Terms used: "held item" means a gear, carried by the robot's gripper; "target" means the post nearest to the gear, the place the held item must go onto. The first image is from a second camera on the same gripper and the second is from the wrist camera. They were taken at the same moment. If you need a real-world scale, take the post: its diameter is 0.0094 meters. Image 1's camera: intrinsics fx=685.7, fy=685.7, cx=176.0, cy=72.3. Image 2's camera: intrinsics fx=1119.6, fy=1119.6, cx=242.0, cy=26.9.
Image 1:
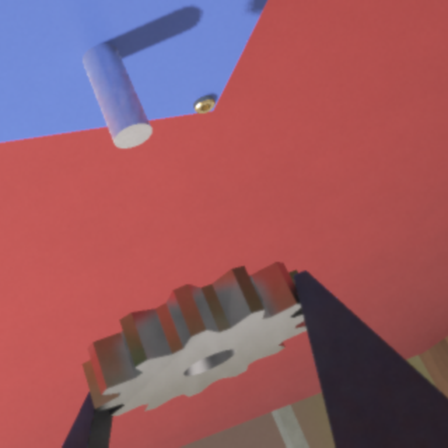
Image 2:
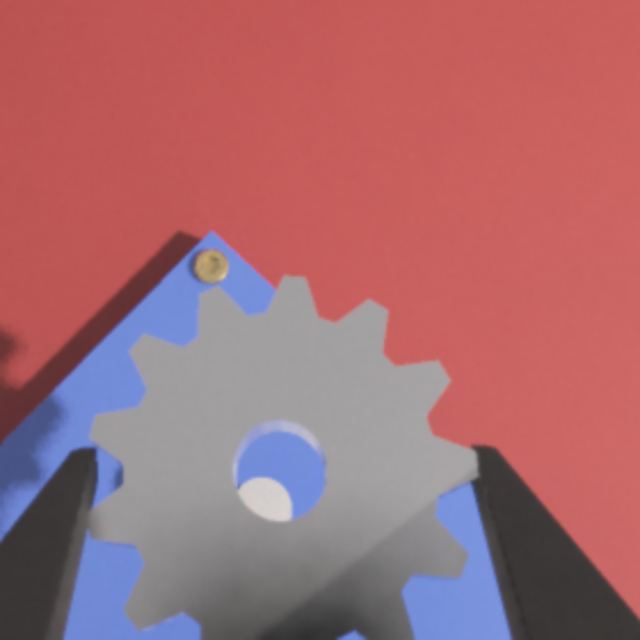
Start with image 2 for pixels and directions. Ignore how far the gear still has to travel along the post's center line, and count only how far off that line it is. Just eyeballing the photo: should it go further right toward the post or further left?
It should go further left.
